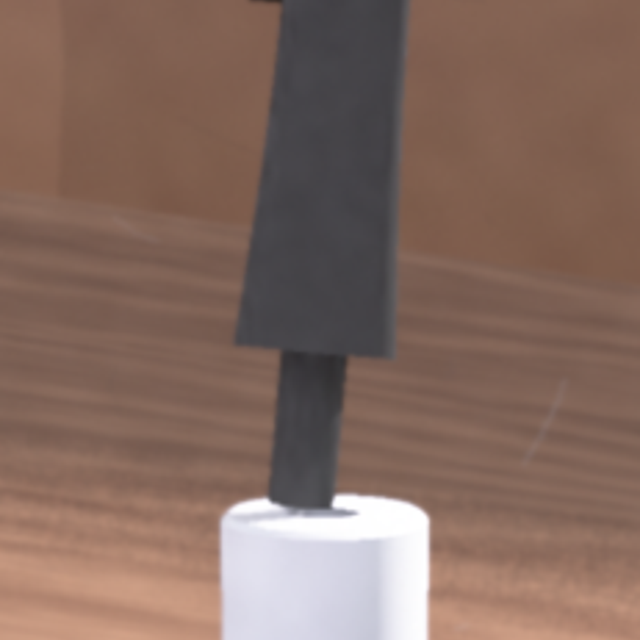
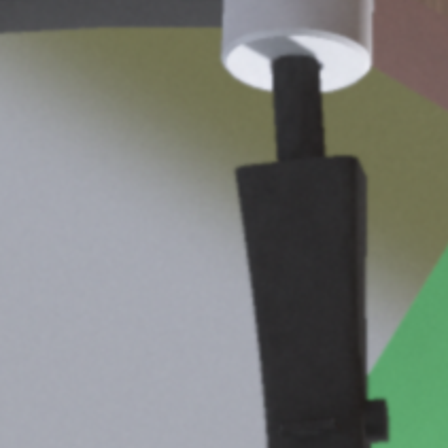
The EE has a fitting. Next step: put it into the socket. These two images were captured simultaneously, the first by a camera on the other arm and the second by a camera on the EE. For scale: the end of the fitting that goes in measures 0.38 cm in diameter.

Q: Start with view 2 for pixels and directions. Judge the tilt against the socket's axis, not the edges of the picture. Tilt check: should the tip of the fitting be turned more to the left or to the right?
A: right
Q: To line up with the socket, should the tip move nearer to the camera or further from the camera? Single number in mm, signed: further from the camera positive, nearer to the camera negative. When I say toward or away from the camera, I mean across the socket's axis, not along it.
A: 1.4
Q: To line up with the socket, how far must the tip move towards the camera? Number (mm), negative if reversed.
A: -1.4
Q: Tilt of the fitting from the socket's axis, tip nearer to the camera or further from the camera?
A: nearer
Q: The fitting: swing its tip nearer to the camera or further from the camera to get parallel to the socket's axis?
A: further
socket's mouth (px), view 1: (324, 512)
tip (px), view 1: (300, 506)
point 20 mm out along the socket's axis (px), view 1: (324, 156)
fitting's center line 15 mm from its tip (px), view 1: (324, 242)
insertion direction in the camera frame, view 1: [0.00, 0.99, 0.15]
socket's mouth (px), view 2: (296, 65)
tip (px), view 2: (295, 62)
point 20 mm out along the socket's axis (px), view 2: (288, 315)
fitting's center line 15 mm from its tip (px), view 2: (307, 254)
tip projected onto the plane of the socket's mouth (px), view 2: (295, 58)
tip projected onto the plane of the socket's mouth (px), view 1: (300, 512)
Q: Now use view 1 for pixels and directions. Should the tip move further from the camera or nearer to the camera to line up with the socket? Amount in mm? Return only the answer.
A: nearer, 0.2 mm
